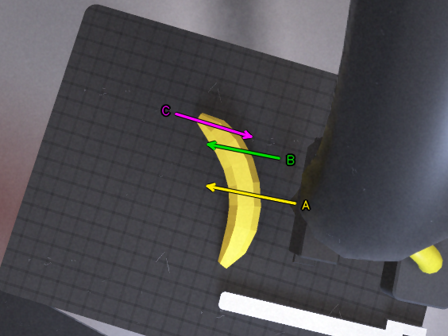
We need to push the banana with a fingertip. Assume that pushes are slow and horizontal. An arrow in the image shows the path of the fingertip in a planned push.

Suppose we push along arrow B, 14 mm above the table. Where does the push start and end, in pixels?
From (279, 158) to (208, 144)

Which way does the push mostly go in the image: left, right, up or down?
left

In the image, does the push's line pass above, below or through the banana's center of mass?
Above it

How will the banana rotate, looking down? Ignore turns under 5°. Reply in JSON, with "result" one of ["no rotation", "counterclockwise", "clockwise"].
{"result": "counterclockwise"}
